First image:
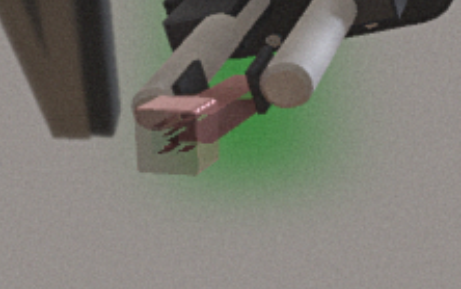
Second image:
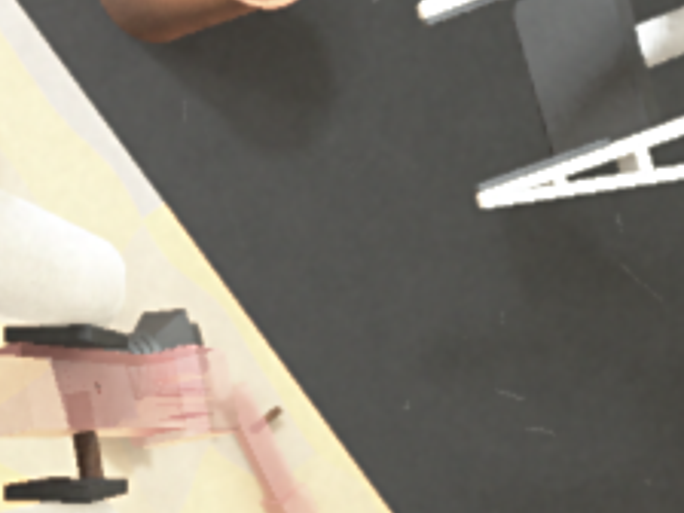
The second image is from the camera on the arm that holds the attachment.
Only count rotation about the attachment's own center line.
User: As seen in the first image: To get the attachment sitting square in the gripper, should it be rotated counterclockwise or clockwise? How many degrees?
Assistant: counterclockwise, 12 deg
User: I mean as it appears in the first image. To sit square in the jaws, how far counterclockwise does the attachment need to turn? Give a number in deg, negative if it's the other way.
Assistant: 12
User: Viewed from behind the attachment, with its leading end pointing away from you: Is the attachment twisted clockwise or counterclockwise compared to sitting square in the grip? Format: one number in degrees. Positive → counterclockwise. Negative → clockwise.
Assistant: 12
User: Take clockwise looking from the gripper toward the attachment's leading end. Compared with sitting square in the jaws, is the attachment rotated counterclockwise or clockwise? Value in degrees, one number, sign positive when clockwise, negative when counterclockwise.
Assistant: -12
